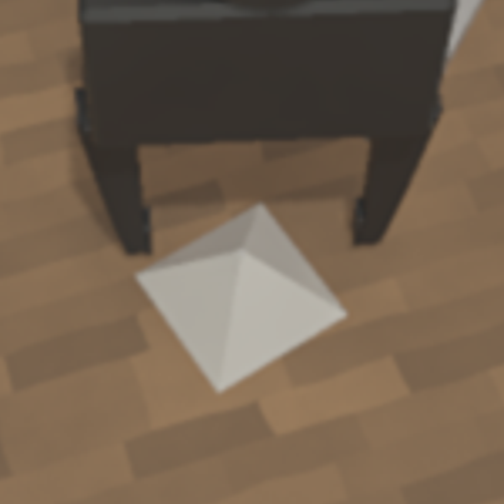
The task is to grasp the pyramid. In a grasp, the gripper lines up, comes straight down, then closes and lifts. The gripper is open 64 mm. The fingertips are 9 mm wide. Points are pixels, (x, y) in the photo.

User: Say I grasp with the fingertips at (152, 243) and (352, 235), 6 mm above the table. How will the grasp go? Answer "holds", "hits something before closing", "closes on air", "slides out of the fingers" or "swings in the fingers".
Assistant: slides out of the fingers
